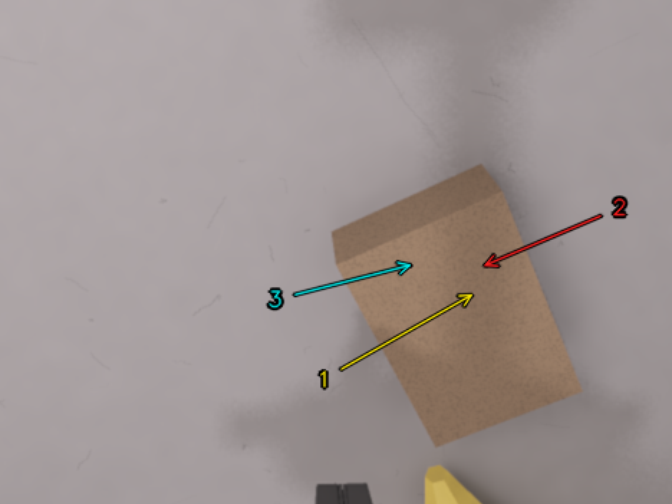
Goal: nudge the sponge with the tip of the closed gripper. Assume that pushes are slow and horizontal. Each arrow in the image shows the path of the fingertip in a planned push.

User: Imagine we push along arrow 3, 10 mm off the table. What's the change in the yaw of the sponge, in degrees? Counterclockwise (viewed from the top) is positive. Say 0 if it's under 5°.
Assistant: -23
